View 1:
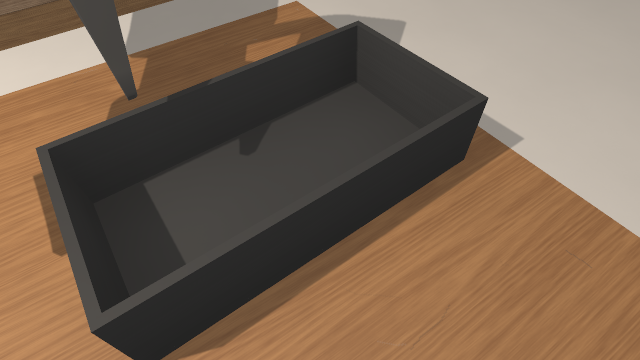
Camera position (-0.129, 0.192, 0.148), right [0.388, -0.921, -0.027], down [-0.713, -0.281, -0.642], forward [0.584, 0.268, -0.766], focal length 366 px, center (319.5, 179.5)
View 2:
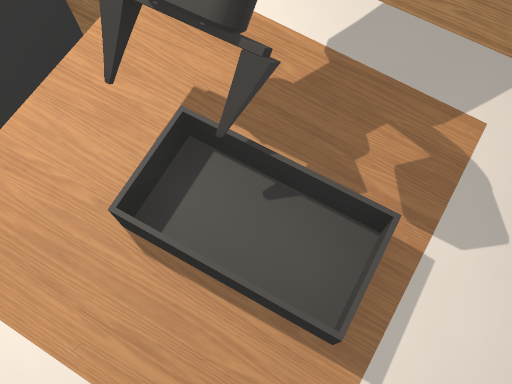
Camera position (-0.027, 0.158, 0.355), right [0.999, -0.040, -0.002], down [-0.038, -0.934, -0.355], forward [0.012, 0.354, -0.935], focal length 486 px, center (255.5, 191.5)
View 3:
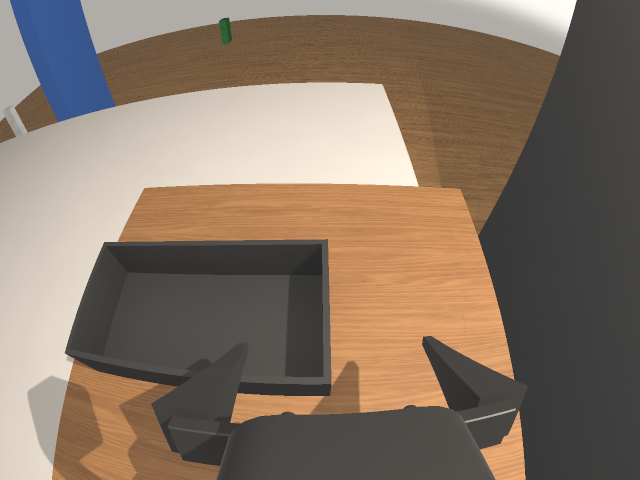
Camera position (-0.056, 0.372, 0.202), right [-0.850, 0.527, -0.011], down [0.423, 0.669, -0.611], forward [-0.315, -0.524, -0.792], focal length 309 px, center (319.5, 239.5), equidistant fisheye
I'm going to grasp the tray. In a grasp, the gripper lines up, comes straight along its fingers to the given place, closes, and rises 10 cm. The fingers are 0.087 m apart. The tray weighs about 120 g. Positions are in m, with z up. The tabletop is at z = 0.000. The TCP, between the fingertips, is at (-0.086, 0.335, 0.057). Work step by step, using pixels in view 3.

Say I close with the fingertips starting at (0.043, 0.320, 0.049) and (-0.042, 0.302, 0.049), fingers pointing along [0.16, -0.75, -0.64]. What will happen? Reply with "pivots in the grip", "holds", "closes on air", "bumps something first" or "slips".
Open fingertips: (113, 428) and (230, 339)
Their height above the table: 0.049 m
Way in: clear.
Between the pads: nothing. They close 0.007 m to the side of it.
Answer: closes on air
